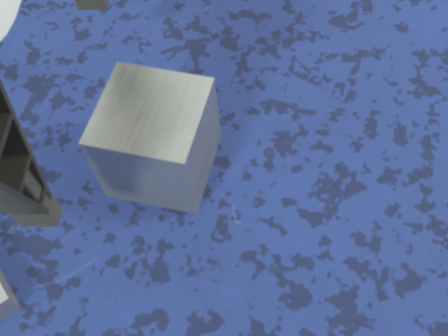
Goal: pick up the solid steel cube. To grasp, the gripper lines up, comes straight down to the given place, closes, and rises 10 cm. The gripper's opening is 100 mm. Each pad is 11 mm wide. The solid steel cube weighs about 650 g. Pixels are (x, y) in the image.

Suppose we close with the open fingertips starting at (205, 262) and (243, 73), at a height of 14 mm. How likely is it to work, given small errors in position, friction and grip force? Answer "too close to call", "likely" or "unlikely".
unlikely
